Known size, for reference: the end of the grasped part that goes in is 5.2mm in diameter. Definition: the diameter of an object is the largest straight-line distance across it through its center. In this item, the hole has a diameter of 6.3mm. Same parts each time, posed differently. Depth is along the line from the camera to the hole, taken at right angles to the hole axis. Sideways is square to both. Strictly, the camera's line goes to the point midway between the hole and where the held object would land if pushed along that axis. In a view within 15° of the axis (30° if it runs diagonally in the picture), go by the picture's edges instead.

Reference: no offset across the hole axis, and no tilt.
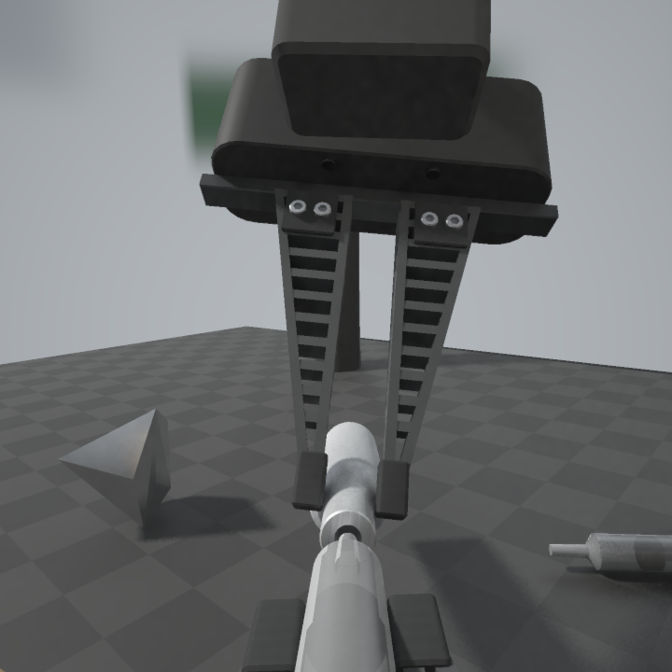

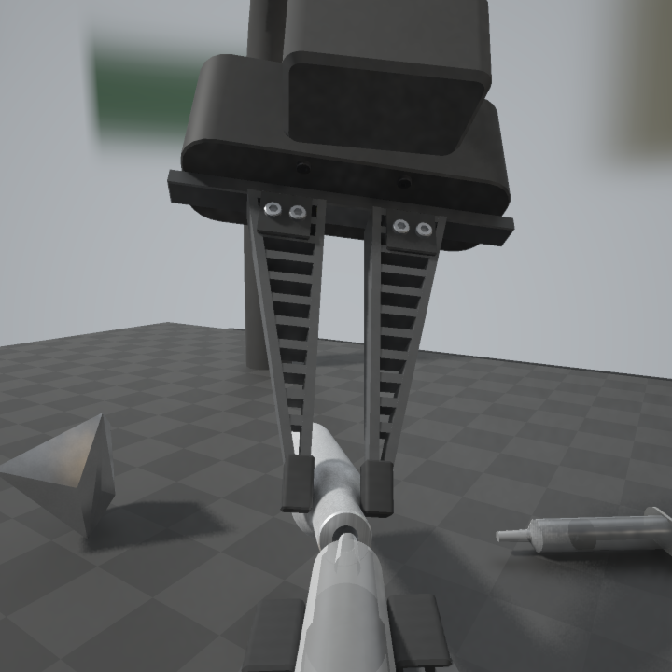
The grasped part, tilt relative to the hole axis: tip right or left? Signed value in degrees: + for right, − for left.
8.5
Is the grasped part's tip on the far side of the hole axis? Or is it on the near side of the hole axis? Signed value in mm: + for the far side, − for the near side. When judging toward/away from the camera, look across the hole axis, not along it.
-1.3

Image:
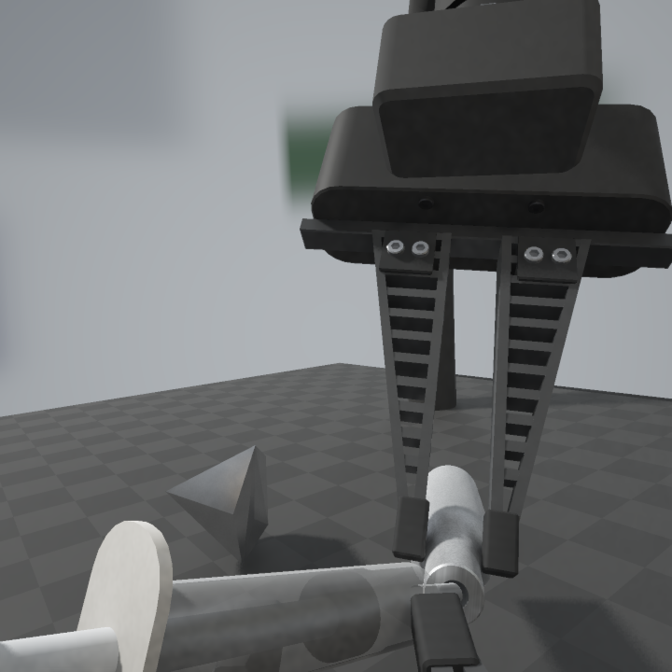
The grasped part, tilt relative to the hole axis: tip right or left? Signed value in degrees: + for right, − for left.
28.9
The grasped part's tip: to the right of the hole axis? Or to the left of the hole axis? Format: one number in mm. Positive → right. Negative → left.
0.0
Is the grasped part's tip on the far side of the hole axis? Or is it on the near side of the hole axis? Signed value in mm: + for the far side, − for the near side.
-1.6

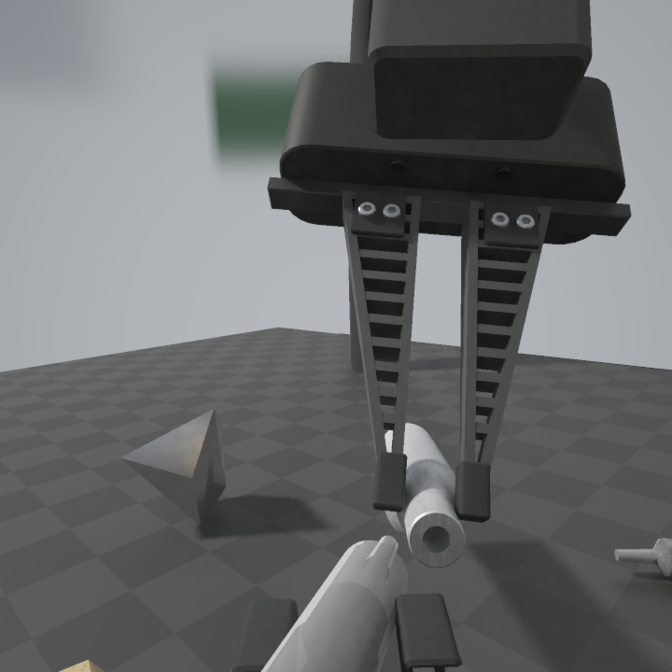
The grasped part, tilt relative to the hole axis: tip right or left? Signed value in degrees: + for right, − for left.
11.4
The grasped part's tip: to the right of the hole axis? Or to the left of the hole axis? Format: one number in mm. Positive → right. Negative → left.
-10.8
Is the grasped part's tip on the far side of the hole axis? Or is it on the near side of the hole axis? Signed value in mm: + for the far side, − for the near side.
-2.3

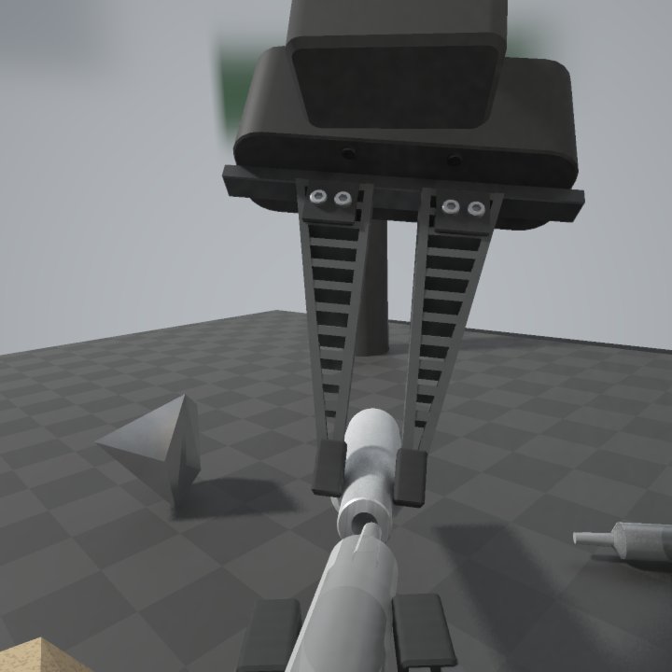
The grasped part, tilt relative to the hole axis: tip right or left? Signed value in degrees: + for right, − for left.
4.6
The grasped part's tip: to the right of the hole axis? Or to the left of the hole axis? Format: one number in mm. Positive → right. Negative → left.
1.8
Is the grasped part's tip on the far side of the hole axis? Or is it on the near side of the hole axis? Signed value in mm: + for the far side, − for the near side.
-1.0

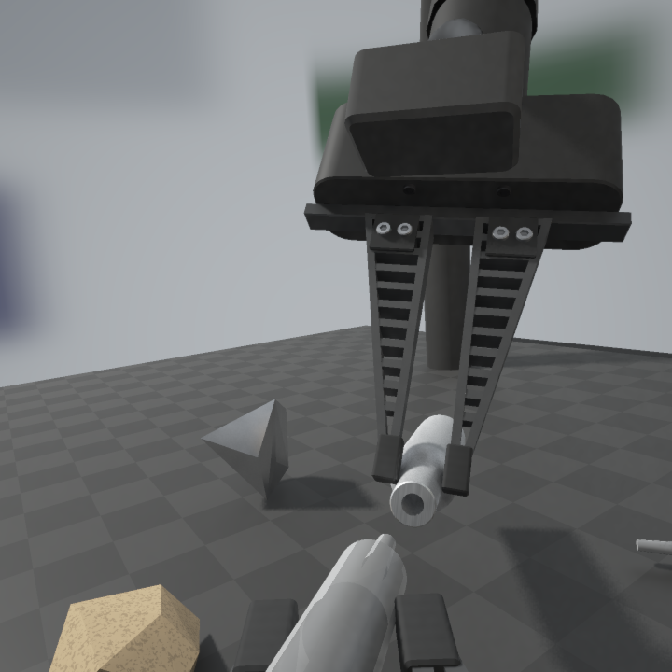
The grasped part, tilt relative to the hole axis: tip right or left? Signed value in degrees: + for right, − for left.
-0.2
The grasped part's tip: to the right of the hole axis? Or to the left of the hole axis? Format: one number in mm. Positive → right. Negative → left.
-1.9

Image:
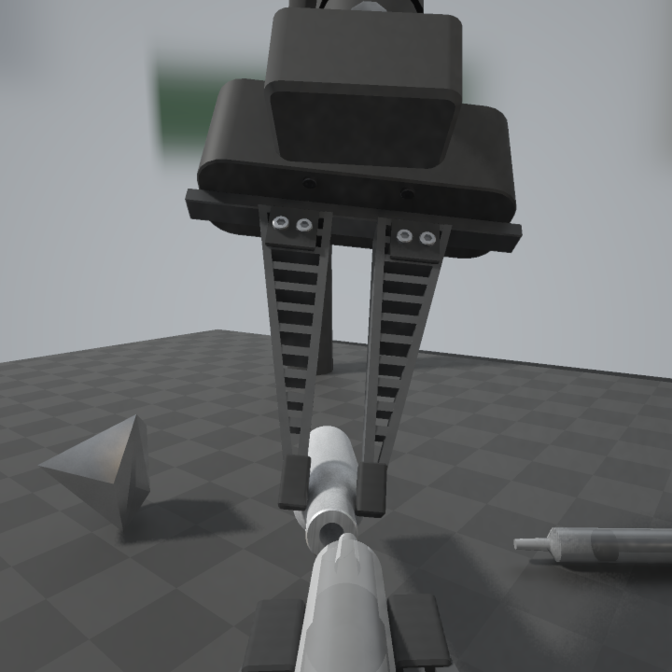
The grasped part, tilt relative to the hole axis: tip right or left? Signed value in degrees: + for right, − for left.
3.4
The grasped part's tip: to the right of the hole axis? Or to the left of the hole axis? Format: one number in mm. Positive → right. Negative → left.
3.6
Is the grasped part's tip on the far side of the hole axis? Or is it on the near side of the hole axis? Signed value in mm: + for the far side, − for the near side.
-2.4

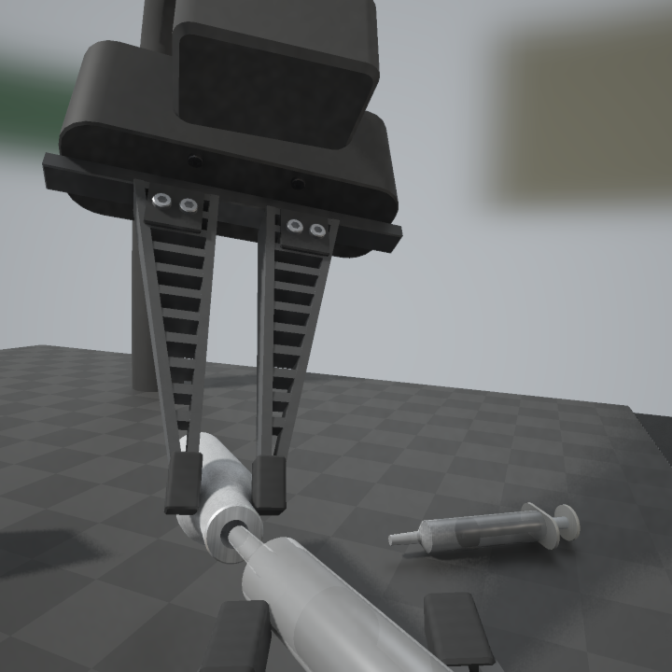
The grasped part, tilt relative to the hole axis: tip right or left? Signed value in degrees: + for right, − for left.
-10.1
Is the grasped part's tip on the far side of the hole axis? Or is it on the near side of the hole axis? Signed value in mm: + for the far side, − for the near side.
-1.1
